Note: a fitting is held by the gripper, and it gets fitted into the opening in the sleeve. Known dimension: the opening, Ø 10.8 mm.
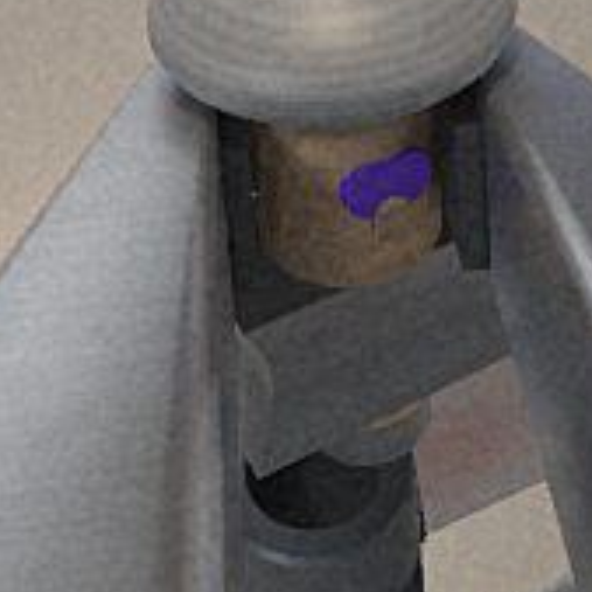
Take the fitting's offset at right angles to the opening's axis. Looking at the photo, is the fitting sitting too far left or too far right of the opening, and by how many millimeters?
Too far right, 4.5 mm
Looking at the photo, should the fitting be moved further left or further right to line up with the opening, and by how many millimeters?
Further left, 4.5 mm
